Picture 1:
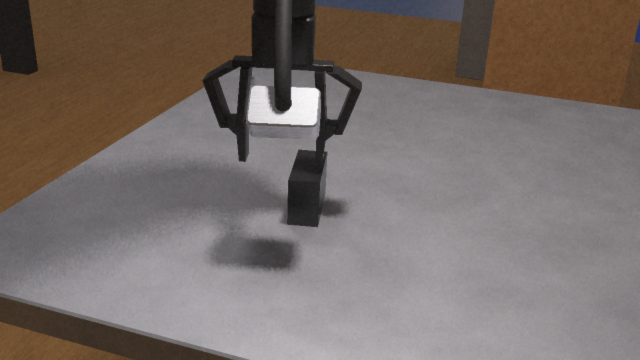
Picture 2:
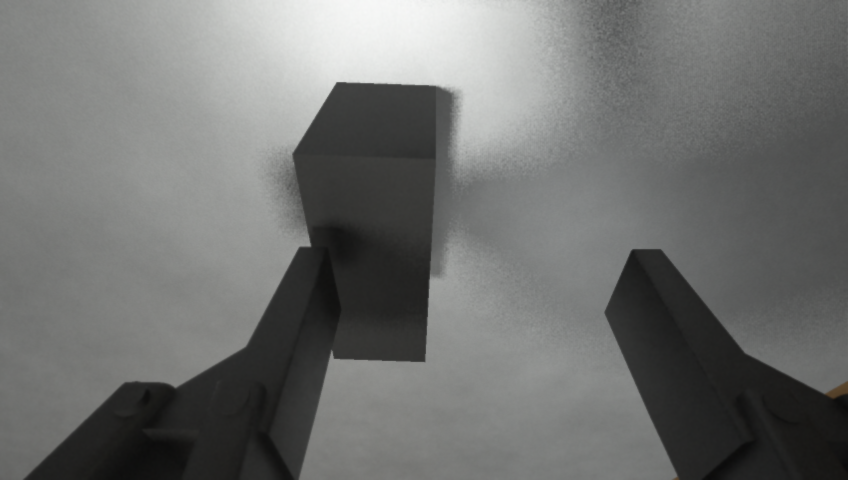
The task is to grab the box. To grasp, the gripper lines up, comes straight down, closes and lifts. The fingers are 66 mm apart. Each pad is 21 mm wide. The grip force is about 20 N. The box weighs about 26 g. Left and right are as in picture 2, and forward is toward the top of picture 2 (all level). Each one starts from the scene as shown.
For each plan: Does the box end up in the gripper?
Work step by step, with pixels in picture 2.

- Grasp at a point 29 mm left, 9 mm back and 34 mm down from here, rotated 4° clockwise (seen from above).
Open fingertips: (267, 219) and (474, 231)
Their height above the table: 22 mm
Way in: clear.
The fingers overlap it by 25 mm from their tips.
Width at the pads: 29 mm
Once gripped, the pads press on it head-on.
Weight: about 26 g
Center of mass: (382, 227), 1 mm horizontally from the middle of where it's gripped
The pads can hold that.
Answer: Yes

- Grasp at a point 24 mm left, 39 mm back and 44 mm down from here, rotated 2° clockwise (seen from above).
Open fingertips: (310, 268) and (480, 274)
Their height above the table: 11 mm
Way in: clear.
The fingers overlap it by 36 mm from their tips.
Width at the pads: 30 mm
Once gripped, the pads press on it head-on.
Weight: about 26 g
Center of mass: (382, 227), 31 mm horizontally from the middle of where it's gripped
The pads can hold that.
Answer: Yes

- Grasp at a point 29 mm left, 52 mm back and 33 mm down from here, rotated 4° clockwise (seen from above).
Open fingertips: (296, 309) and (467, 318)
Their height above the table: 22 mm
Way in: clear.
The fingers overlap it by 25 mm from their tips.
Width at the pads: 29 mm
Once gripped, the pads press on it head-on.
Weight: about 26 g
Center of mass: (382, 227), 36 mm horizontally from the middle of where it's gripped
The pads can hold that.
Answer: Yes

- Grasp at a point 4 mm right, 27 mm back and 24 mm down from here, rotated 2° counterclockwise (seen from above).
Open fingertips: (374, 289) and (576, 287)
Their height above the table: 32 mm
Way in: a finger hits the box at (370, 348).
Answer: No

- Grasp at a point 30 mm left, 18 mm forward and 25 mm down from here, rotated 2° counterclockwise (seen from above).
Open fingertips: (230, 164) and (485, 157)
Their height above the table: 31 mm
Way in: clear.
The fingers overlap it by 16 mm from their tips.
Width at the pads: 29 mm
Once gripped, the pads press on it head-on.
Weight: about 26 g
Center of mass: (382, 227), 30 mm horizontally from the middle of where it's gripped
The pads can hold that.
Answer: Yes

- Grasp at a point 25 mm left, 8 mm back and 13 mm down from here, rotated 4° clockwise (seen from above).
Open fingertips: (257, 259) and (496, 273)
Their height above the table: 42 mm
Way in: clear.
The fingers overlap it by 5 mm from their tips.
Width at the pads: 30 mm
Once gripped, the pads press on it head-on.
Weight: about 26 g
Center of mass: (382, 227), 1 mm horizontally from the middle of where it's gripped
The pads can hold that.
Answer: Yes
